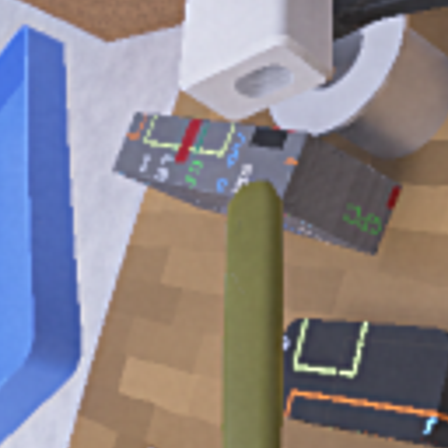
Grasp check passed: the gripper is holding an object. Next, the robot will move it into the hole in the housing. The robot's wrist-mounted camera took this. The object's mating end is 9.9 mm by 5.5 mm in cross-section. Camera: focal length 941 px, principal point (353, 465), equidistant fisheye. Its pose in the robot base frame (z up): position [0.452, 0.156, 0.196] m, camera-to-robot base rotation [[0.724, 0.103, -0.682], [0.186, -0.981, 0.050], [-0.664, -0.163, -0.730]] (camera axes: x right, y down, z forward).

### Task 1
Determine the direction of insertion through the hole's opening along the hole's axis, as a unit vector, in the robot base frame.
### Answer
[-0.26, 0.97, 0.01]
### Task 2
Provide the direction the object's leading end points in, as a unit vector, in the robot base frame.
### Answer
[-0.26, 0.97, 0.01]
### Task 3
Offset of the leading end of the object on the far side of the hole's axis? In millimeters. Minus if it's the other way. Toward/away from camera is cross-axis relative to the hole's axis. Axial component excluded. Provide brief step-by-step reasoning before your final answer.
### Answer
Leading end at (255, 186), hole at (264, 81)
Gap along the axis ≈ 23.6 mm
Pushed straight in, it lands at (259, 74)
Its miss has a component of 7.0 px to the near side
Scale that way ≈ 3.16 px/mm
Offset = 7.0 / 3.16 = 2.2 mm
Answer: -2.2
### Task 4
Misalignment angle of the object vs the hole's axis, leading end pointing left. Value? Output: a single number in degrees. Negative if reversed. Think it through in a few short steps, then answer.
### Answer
Leading end at (255, 186)
30 mm back along its center line: (252, 351)
If it were straight, that would be at (252, 351)
The difference has a component of 0.0 px right
At about 6.32 px/mm, that's 0.0 / 6.32 = 0.0 mm
Its back end leans asin(0.0 / 30) = 0° that way
Answer: 0
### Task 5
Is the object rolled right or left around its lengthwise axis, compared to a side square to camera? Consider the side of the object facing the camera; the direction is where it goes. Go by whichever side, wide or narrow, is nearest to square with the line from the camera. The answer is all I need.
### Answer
Left
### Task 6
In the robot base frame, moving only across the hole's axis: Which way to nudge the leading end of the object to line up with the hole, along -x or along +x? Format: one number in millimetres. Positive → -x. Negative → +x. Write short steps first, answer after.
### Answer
Move right ≈ 1.0 mm, along [0.65, 0.19, -0.74]
Move to the far side ≈ 2.2 mm, along [-0.71, -0.18, -0.68]
x: 1.0 × 0.65 + 2.2 × -0.71 = -0.9 mm
Answer: 0.9
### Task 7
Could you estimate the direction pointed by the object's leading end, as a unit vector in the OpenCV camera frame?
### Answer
[-0.02, -0.98, 0.22]
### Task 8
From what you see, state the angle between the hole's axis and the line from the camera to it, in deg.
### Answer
54
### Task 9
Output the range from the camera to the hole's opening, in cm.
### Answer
17.6 cm
